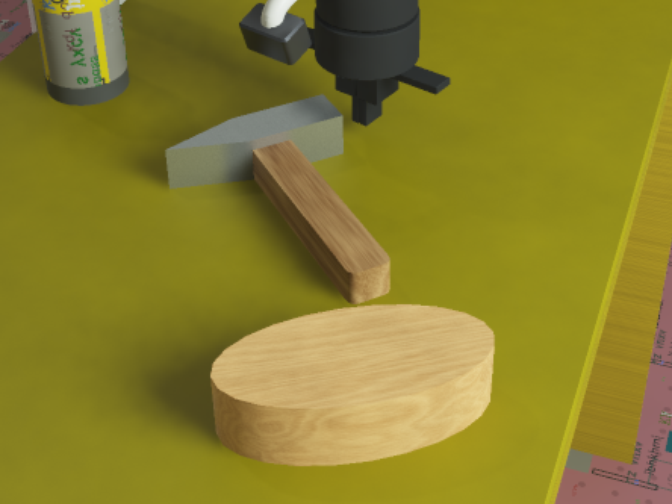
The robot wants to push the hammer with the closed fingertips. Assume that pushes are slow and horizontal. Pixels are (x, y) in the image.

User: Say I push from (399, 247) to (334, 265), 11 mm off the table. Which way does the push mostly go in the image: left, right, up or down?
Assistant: left

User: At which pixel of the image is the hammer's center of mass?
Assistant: (272, 146)

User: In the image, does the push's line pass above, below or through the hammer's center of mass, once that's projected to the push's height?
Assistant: Below it

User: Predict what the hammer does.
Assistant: It slides, and turns clockwise by about 15° (seen from above).
